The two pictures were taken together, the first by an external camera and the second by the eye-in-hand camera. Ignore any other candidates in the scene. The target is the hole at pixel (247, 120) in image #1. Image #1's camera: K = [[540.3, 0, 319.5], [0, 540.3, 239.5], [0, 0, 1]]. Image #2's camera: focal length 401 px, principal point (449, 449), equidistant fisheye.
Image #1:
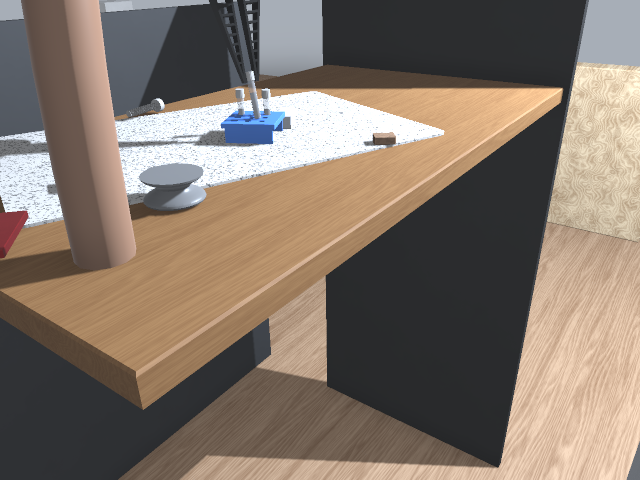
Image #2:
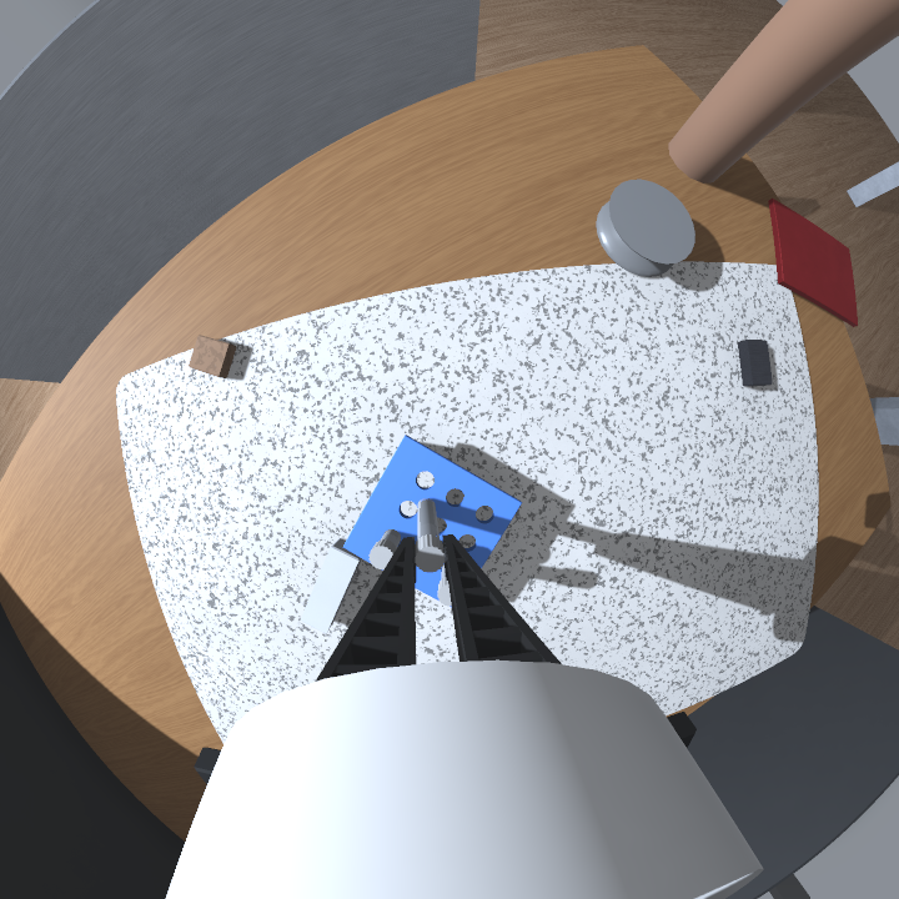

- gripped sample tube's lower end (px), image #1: (257, 118)
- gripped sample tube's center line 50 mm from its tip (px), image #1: (249, 76)
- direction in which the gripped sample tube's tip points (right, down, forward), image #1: [0.15, 0.93, 0.34]
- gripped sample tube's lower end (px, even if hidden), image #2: (426, 505)
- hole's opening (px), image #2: (455, 497)
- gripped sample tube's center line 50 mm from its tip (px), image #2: (429, 552)
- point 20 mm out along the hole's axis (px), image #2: (455, 505)
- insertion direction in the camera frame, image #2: [0.00, -0.06, 1.00]
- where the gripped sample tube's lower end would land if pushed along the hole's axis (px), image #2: (426, 505)
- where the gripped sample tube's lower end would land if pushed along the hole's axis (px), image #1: (257, 119)

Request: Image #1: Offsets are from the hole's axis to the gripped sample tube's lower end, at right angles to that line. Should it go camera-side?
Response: Yes.

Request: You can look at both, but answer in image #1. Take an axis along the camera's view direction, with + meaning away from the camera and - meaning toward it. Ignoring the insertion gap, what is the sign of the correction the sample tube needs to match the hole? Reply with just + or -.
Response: -

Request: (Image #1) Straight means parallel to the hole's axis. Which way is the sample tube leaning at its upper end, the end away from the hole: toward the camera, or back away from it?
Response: Back away from it

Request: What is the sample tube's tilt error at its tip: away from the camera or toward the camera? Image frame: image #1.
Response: The tip is off by 7.6° toward the camera.

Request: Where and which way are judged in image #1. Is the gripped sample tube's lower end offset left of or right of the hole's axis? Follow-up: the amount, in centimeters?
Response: right, 1.3 cm

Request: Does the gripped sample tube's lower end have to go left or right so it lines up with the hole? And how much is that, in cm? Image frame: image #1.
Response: left, 1.3 cm

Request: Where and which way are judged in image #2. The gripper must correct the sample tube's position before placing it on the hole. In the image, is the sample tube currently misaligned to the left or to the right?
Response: To the left

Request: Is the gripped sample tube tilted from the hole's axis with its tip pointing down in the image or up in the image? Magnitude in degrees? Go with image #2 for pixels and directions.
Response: up, 9.0°
